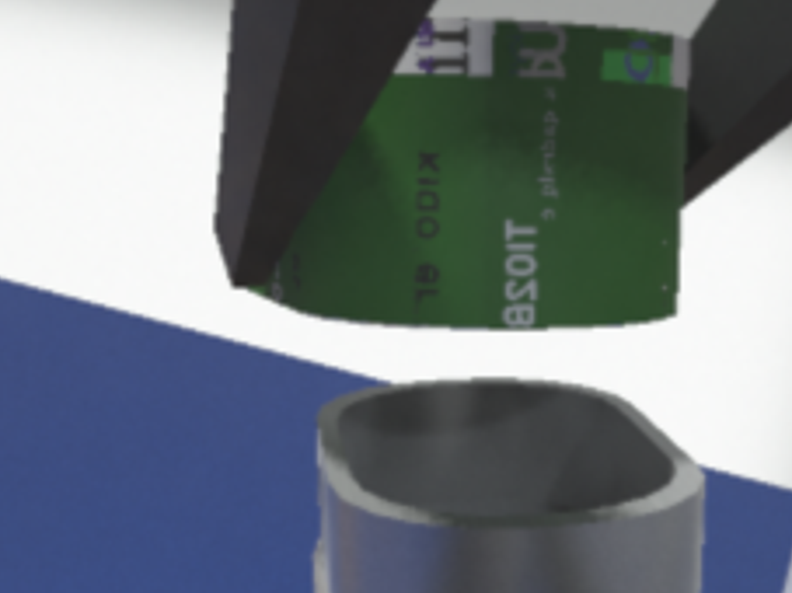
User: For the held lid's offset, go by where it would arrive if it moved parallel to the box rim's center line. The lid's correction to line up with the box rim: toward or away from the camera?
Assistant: Toward
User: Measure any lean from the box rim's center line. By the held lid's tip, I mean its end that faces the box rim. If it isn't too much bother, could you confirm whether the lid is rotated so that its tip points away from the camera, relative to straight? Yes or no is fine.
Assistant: No
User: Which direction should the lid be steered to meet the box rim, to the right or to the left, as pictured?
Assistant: It should be steered to the right.
